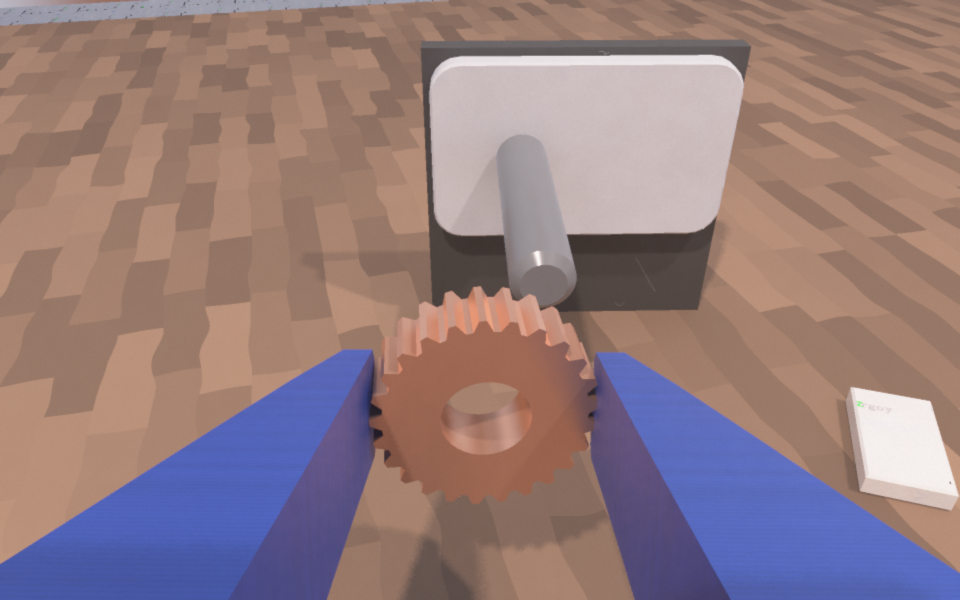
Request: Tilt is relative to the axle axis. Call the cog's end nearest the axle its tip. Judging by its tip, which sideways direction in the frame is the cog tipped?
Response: Left
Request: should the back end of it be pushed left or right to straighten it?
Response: left
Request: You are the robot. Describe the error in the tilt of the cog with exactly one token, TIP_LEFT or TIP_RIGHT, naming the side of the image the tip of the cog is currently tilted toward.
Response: TIP_LEFT
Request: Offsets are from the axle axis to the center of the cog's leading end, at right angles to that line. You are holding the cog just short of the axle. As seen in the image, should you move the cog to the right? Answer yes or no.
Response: Yes
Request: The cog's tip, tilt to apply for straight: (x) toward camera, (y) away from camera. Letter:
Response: x
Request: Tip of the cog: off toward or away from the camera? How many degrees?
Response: Away, 4°
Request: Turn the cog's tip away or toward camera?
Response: toward
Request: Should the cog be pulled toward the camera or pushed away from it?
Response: pushed
